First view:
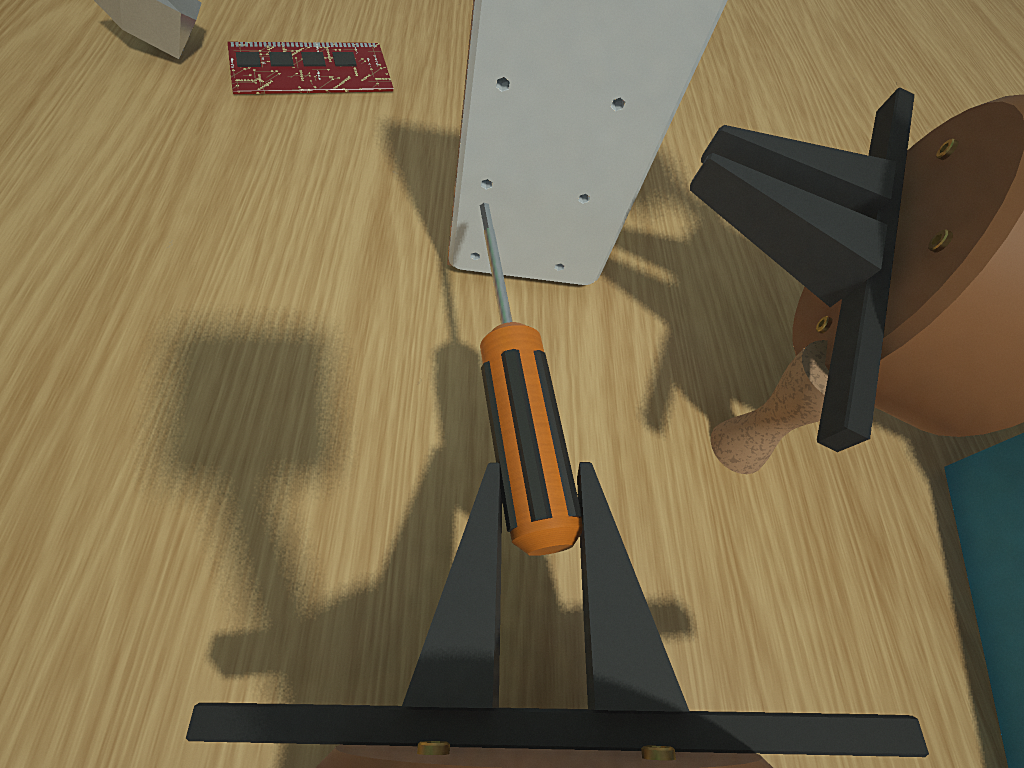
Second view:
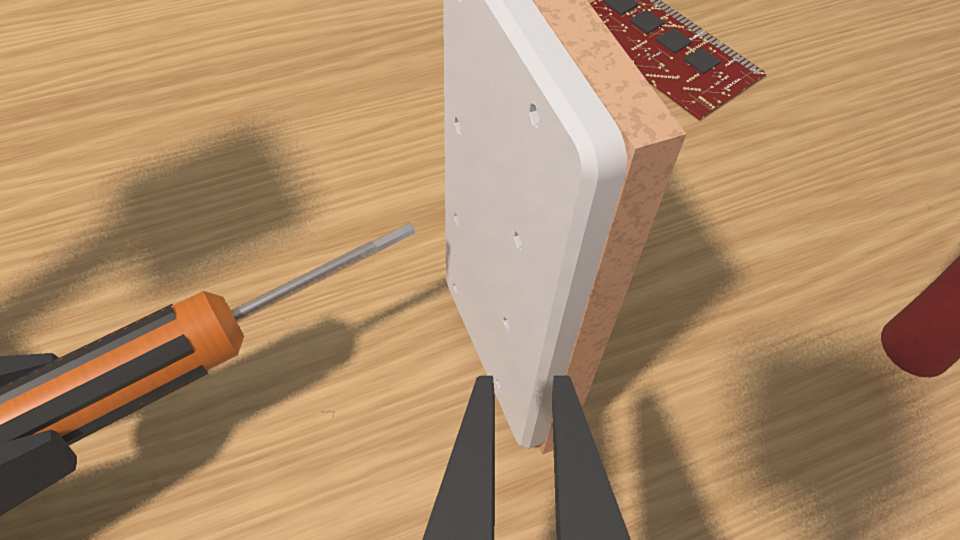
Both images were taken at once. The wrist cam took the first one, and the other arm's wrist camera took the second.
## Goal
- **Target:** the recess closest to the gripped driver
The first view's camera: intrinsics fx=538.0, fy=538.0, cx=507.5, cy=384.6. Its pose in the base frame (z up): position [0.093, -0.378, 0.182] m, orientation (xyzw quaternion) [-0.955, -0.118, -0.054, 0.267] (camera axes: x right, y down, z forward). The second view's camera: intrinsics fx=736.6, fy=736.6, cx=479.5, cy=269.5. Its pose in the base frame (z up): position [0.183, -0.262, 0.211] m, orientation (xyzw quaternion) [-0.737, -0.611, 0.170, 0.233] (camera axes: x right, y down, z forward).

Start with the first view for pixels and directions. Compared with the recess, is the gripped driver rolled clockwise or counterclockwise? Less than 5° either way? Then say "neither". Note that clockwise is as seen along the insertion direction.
counterclockwise
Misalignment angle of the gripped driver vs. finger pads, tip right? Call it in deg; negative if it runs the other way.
-10
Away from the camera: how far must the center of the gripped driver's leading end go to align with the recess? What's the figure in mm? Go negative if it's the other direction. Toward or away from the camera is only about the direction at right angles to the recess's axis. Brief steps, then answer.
The first view: tip at (484, 206), recess at (486, 184)
The second view: tip at (412, 227), recess at (456, 219)
Let g be the gap along the axis, d the offset away from the first view's camera, and s the offset to the right in the first view
s ≈ -0.4 mm
In the first view it looks 6.1 mm out along the axis: 0.63 g + 0.77 d = 6.1
In the second view it looks 10.5 mm out along the axis: 0.98 g + 0.17 d - 0.14 s = 10.5
Solving: g = 10.8 mm, d = -0.9 mm
=> 0.9
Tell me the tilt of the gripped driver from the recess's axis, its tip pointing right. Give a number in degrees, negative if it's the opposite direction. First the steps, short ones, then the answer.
Tip at (484, 206)
50 mm back along its center line: (512, 350)
If it were straight, that would be at (476, 345)
The difference has a component of 35.8 px right
At about 3.98 px/mm, that's 35.8 / 3.98 = 9.0 mm
Its back end leans asin(9.0 / 50) = 10° that way, so its tip points left
=> -10
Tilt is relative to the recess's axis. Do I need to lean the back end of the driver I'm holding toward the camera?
Yes.
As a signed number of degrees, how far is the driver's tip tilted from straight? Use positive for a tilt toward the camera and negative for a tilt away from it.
+3°
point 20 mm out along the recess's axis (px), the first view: (484, 230)
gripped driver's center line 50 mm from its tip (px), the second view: (210, 328)
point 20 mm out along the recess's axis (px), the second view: (376, 242)
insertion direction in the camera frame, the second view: [0.93, -0.29, 0.23]
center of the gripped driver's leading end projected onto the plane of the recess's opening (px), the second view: (455, 215)
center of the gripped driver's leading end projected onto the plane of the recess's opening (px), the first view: (485, 181)
